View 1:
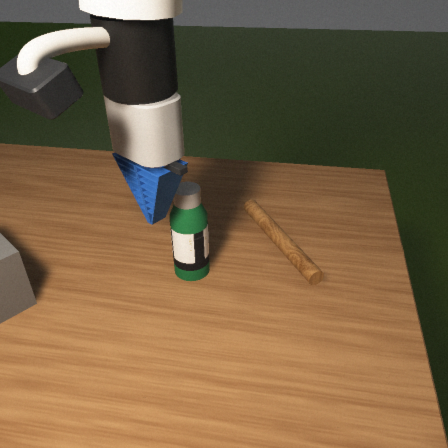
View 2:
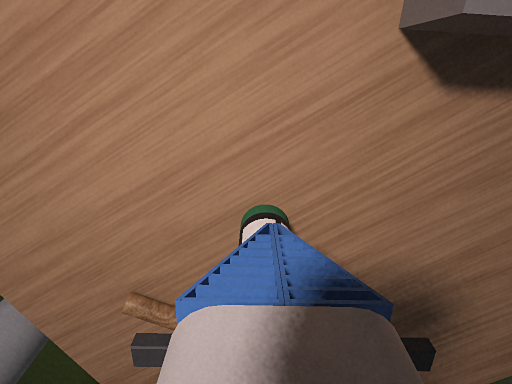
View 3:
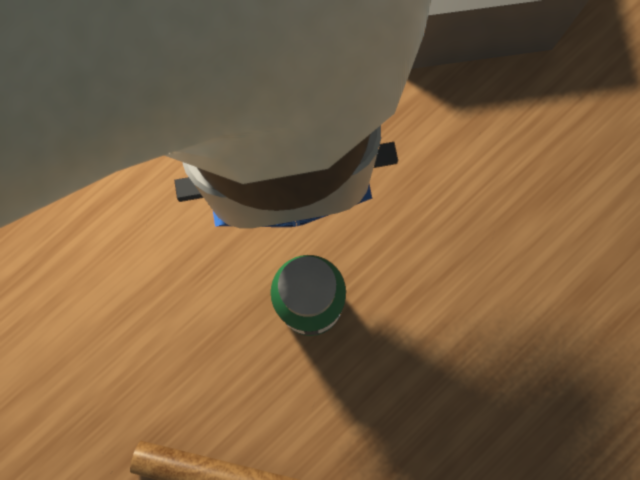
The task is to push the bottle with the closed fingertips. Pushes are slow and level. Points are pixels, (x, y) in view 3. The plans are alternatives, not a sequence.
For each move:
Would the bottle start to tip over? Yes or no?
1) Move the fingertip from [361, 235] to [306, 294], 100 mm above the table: Yes
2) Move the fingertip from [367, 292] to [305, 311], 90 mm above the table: Yes
